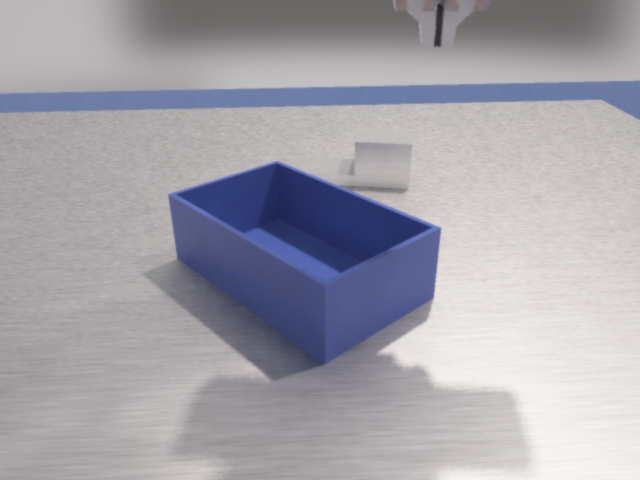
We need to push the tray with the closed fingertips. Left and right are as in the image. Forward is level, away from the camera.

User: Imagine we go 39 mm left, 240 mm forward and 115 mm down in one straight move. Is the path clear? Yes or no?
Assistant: Yes
